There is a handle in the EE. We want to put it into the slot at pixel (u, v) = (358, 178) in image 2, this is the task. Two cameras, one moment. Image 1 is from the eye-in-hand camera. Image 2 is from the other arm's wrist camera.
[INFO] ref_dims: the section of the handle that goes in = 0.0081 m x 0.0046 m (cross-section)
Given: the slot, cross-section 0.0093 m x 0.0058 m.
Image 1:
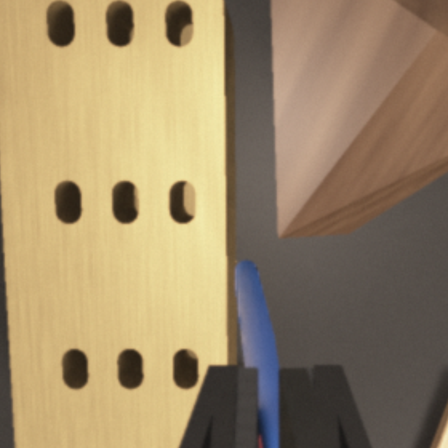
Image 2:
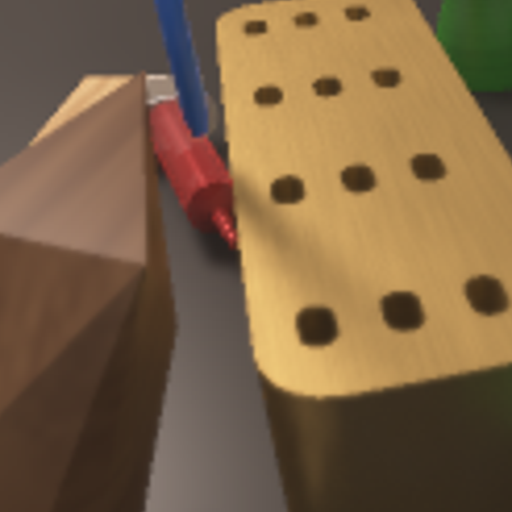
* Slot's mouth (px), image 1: (125, 202)
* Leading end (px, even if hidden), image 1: (245, 275)
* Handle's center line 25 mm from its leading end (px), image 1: (250, 301)
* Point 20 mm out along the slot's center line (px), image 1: (109, 206)
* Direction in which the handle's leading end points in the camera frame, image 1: [-0.06, -0.28, 0.96]
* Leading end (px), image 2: (200, 131)
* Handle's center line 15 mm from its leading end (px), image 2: (181, 54)
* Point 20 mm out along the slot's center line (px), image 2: (347, 73)
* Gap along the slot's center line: 5.7 mm
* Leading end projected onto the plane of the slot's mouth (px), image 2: (205, 158)
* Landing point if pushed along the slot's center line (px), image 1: (246, 272)
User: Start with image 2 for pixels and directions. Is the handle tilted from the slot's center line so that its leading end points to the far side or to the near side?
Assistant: Near side
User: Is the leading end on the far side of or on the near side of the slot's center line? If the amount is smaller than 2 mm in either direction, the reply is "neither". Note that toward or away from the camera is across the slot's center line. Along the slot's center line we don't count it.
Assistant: Far side
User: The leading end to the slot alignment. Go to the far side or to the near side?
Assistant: Near side
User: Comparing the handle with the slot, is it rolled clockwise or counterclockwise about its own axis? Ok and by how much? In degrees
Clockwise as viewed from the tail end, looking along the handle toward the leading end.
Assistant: 0 degrees
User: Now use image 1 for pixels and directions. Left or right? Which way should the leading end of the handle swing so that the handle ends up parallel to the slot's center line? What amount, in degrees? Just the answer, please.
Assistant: 4 degrees right
